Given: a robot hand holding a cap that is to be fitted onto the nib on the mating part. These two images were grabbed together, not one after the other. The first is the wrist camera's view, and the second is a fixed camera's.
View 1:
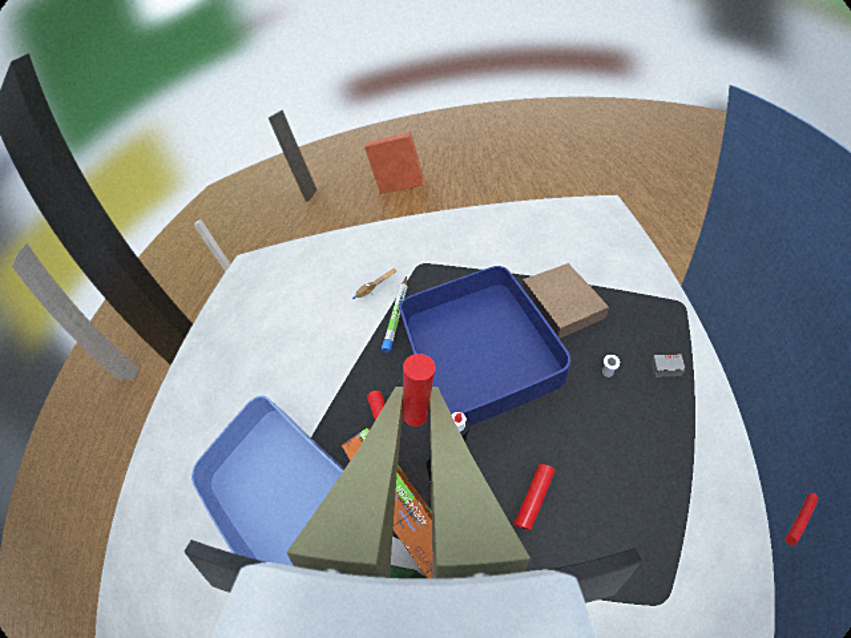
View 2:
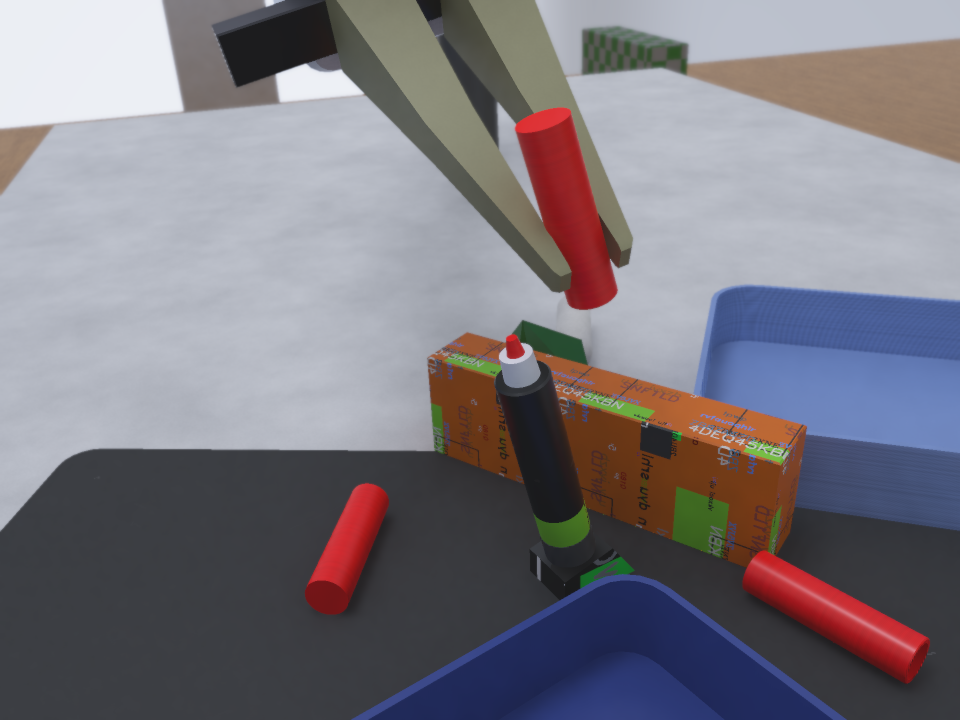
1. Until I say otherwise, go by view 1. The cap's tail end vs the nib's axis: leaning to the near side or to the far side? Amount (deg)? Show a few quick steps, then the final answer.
If it were straight, the cap would be seen about 28° from end-on
It's seen about 25° from end-on
Its tail end leans 28 - 25 = 3° to the near side, so its leading end points to the far side
Answer: 3° to the near side

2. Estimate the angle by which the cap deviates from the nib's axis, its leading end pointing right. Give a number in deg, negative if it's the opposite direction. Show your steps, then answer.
Leading end at (415, 415)
50 mm back along its center line: (419, 369)
If it were straight, that would be at (414, 365)
The difference has a component of 5.3 px right
At about 2.13 px/mm, that's 5.3 / 2.13 = 2.5 mm
Its tail end leans asin(2.5 / 50) = 3° that way, so its leading end points left
Answer: -3

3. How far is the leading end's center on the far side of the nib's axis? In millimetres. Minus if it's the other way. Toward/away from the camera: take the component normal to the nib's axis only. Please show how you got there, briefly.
View 1: leading end at (415, 415), nib at (459, 414)
View 2: leading end at (592, 296), nib at (511, 337)
Let g be the gap along the axis, d the offset away from view 1's camera, and s the offset to the right in view 1
s ≈ -26.0 mm
In view 1 it looks -5.9 mm out along the axis: 0.48 g + 0.87 d + 0.12 s = -5.9
In view 2 it looks 5.1 mm out along the axis: 0.84 g - 0.54 d - 0.07 s = 5.1
Solving: g = 1.4 mm, d = -3.9 mm
Answer: -3.9

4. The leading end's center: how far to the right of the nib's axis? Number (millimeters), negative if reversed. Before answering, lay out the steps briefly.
Leading end at (415, 415), nib at (459, 414)
Gap along the axis ≈ 1.3 mm
Pushed straight on, it lands at (415, 416)
Its miss has a component of 43.5 px left
Scale that way ≈ 1.67 px/mm
Offset = 43.5 / 1.67 = 26.0 mm
Answer: -26.0

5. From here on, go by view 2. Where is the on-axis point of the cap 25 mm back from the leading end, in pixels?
(570, 217)

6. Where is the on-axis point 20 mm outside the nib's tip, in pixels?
(494, 276)

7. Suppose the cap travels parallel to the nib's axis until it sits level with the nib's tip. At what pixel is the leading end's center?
(593, 299)
